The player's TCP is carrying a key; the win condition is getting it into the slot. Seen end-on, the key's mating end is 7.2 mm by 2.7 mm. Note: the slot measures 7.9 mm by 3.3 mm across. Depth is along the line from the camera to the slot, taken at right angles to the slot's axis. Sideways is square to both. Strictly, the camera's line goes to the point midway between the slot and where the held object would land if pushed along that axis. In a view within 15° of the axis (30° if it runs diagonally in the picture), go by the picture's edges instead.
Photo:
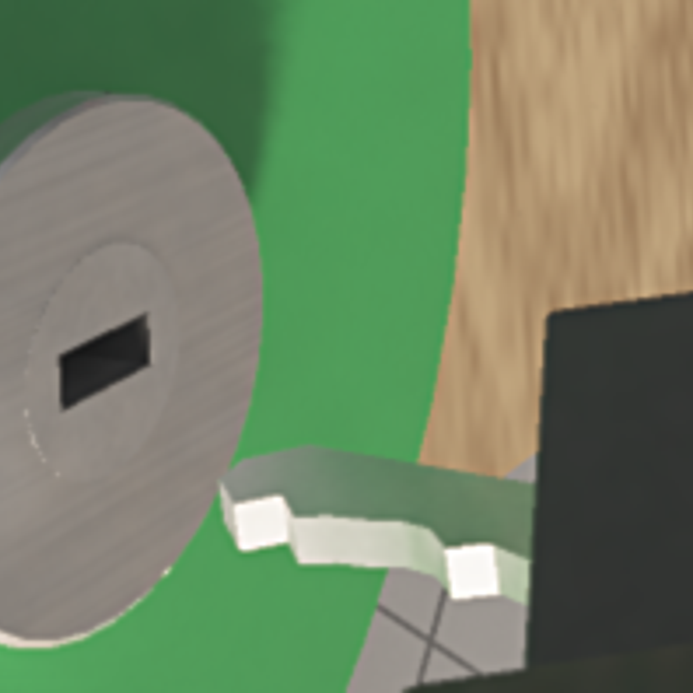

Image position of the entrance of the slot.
[105, 360]
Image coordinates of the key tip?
[233, 490]
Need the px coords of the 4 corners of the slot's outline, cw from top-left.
[57, 355], [148, 309], [151, 364], [60, 413]
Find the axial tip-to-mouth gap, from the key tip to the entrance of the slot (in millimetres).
7 mm
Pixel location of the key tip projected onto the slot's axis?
[198, 373]
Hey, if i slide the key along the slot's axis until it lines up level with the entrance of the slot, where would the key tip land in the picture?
[141, 474]
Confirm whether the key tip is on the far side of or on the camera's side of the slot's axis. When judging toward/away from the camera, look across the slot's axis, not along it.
far side
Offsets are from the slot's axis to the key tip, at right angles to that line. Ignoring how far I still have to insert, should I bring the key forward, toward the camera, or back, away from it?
I should bring it forward.
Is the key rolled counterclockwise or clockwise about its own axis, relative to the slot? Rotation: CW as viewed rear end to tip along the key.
counterclockwise
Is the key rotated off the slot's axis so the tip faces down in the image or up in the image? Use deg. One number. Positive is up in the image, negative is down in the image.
+1
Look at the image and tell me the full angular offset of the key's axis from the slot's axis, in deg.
2 degrees
